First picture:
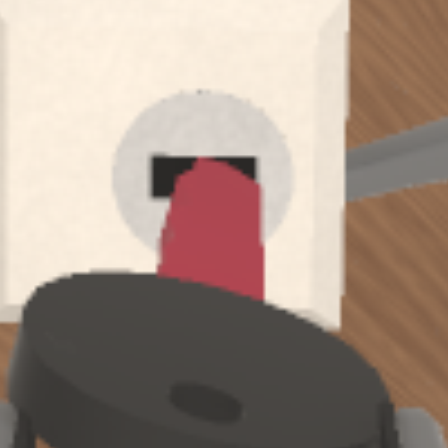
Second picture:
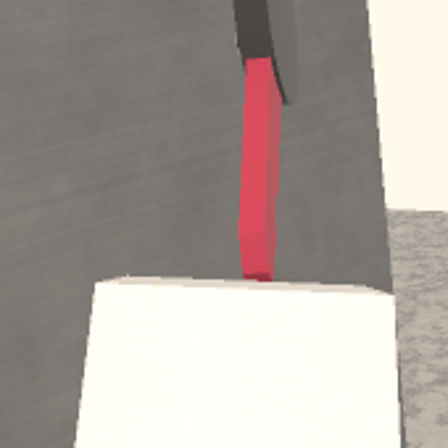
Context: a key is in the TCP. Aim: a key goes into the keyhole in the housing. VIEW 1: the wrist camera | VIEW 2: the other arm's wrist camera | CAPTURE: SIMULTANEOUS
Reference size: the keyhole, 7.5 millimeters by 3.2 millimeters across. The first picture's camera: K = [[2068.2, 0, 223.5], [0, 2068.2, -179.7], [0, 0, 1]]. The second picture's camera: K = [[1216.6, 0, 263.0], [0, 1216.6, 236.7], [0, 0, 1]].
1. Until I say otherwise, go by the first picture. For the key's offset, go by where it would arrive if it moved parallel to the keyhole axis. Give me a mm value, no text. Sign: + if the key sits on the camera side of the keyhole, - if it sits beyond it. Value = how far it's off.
2
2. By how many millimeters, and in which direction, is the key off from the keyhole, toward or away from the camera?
2 mm toward the camera
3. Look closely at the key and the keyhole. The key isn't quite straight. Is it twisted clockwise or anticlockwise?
clockwise
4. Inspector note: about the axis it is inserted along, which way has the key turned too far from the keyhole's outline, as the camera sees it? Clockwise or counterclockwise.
clockwise
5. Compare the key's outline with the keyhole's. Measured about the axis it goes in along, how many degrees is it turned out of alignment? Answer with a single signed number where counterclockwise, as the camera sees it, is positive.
-14 degrees
